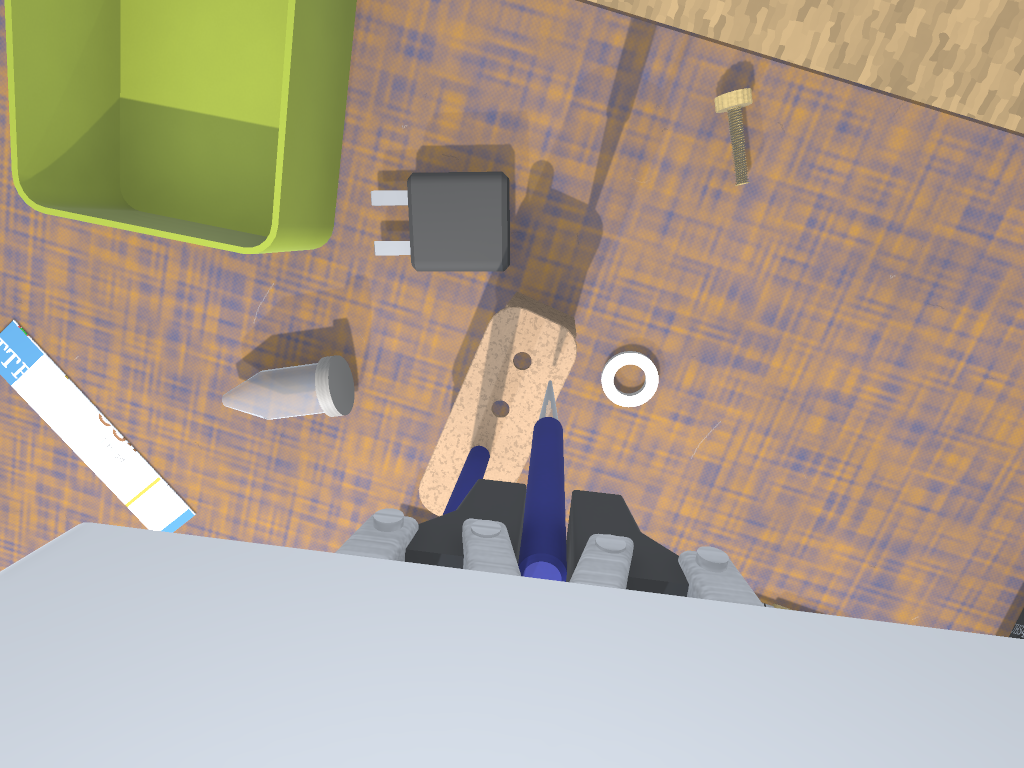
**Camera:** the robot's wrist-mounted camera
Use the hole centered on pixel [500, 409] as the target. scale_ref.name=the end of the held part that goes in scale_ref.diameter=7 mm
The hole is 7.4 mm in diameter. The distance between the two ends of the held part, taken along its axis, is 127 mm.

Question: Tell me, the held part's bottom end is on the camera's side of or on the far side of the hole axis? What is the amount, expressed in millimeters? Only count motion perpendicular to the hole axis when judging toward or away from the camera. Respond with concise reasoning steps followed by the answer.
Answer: Tip at (550, 381), hole at (500, 409)
Gap along the axis ≈ 6.2 mm
Pushed straight in, it lands at (550, 378)
Its miss has a component of 41.8 px towards the camera
Scale that way ≈ 2.38 px/mm
Offset = 41.8 / 2.38 = 17.6 mm
Final answer: 17.6 mm to the camera's side
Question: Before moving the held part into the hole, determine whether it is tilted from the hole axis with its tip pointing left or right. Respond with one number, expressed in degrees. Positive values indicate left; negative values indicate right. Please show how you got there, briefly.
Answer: Tip at (550, 381)
50 mm back along its center line: (548, 426)
If it were straight, that would be at (546, 424)
The difference has a component of 2.6 px right
At about 3.3 px/mm, that's 2.6 / 3.3 = 0.8 mm
Its tail end leans asin(0.8 / 50) = 1° that way, so its tip points left
Final answer: 1
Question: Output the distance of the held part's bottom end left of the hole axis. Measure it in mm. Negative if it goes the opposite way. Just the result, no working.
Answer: -16.7
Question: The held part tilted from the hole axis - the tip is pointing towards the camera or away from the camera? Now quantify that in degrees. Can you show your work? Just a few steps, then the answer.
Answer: If it were straight, the held part would be seen about 15° from end-on
It's seen about 16° from end-on
Its tail end leans 16 - 15 = 1° away from the camera, so its tip points towards the camera
Final answer: 1° towards
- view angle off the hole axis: 19°
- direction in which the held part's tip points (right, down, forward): [0.07, -0.27, 0.96]
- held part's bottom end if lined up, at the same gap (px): (498, 413)
